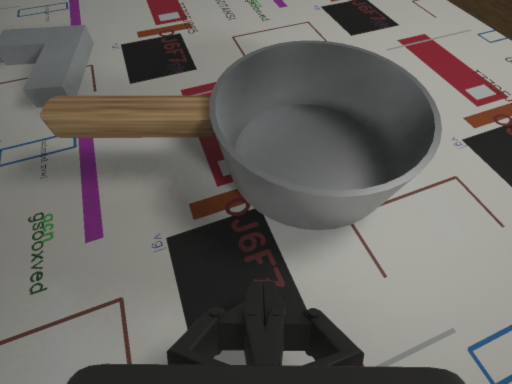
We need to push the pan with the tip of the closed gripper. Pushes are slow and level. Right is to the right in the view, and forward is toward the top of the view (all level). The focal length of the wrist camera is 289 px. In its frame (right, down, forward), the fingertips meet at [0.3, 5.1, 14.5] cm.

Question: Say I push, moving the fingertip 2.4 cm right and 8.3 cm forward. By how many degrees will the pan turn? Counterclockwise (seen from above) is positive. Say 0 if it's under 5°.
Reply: 0

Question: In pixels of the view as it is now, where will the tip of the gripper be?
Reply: [296, 163]

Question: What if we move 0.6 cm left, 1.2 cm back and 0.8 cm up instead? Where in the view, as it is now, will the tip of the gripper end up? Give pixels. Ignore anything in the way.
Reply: [250, 314]

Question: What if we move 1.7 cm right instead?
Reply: [296, 293]
